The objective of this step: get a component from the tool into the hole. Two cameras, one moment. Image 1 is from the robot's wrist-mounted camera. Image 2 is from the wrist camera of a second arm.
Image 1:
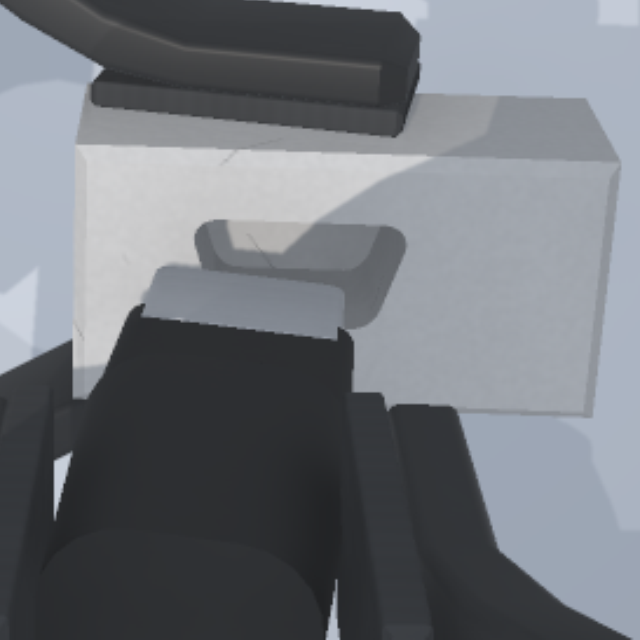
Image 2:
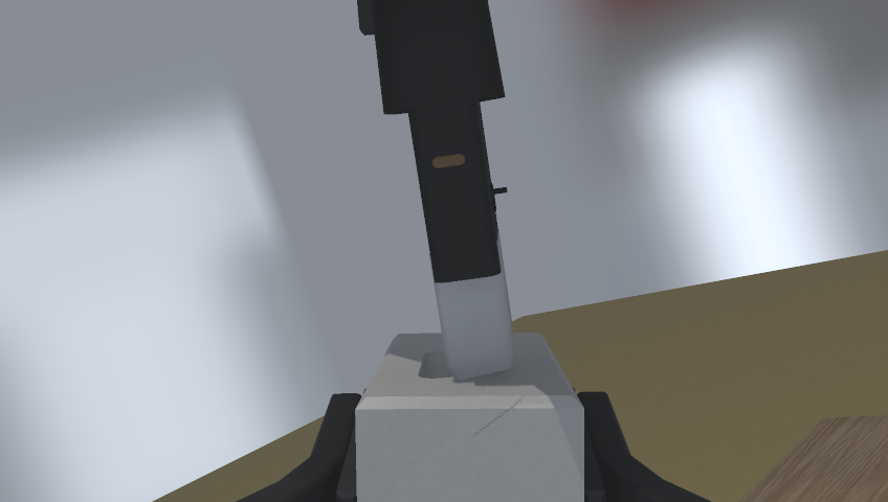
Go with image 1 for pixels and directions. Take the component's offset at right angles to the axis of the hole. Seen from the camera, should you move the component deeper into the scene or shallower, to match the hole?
Shallower
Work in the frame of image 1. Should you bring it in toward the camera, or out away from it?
In toward the camera
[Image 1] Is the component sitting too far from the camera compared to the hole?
Yes
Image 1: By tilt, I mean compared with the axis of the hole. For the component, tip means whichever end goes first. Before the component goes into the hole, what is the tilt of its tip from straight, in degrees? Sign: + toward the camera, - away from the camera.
-8°
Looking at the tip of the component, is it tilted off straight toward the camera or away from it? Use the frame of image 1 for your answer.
Away
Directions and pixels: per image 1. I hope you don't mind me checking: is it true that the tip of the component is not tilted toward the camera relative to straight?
Yes
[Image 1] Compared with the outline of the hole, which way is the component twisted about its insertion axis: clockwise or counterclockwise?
It's twisted clockwise.
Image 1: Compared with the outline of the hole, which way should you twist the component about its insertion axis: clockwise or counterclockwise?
Twist it counterclockwise.
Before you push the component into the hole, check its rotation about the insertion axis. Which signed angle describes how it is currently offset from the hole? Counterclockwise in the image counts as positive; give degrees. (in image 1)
-3°
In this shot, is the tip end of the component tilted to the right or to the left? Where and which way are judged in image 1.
It's tilted to the right.
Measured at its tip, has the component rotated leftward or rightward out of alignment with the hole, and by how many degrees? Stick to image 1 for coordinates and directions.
Rightward, 4°
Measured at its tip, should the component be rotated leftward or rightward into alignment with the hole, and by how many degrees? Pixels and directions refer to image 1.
Leftward, 4°
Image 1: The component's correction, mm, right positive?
4.3 mm
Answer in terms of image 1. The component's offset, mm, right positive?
-4.3 mm
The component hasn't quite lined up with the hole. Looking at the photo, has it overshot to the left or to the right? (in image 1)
It has overshot to the left.
